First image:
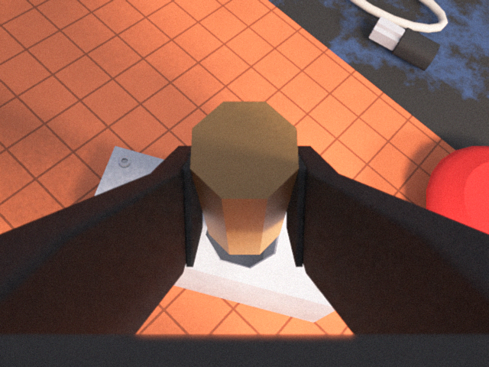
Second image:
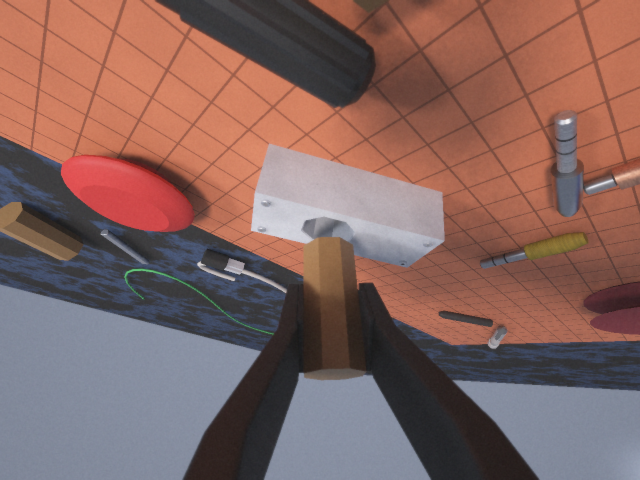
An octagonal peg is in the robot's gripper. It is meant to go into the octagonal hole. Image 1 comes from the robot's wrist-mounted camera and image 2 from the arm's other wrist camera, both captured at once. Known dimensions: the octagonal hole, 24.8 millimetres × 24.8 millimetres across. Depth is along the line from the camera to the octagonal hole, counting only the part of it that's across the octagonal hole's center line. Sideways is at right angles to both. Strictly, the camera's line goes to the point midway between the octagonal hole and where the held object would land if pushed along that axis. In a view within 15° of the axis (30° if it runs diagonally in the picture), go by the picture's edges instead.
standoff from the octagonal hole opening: 1.03 cm
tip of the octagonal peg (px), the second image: (327, 250)
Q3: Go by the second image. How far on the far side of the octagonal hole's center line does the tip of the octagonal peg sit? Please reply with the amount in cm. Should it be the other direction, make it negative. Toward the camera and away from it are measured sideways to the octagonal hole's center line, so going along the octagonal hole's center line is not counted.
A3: -0.02
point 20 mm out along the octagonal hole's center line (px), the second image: (322, 268)
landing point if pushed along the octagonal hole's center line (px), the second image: (330, 232)
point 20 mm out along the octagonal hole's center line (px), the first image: (253, 208)
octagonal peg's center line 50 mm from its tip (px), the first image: (244, 159)
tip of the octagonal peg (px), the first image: (244, 219)
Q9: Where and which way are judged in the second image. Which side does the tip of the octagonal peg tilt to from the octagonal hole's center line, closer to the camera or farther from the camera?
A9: farther
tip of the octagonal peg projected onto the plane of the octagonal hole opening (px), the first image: (239, 230)
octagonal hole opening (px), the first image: (243, 229)
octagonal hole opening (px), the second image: (327, 231)
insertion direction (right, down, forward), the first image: [-0.17, 0.43, 0.89]
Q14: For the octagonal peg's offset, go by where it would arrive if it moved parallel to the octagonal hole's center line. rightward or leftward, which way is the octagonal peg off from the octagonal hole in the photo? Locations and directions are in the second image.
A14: rightward
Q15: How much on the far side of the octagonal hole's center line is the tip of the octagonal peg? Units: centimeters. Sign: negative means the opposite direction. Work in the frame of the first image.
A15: -0.07
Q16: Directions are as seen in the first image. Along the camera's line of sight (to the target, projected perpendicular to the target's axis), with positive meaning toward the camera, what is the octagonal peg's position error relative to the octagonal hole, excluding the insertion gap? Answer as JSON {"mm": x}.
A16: {"mm": 0.7}
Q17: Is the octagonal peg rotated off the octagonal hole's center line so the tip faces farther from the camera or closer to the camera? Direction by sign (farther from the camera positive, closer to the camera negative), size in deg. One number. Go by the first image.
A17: +9
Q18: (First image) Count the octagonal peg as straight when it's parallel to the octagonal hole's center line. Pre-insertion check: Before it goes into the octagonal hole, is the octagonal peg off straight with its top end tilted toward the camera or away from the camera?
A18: Its top end is tilted 9° toward the camera.
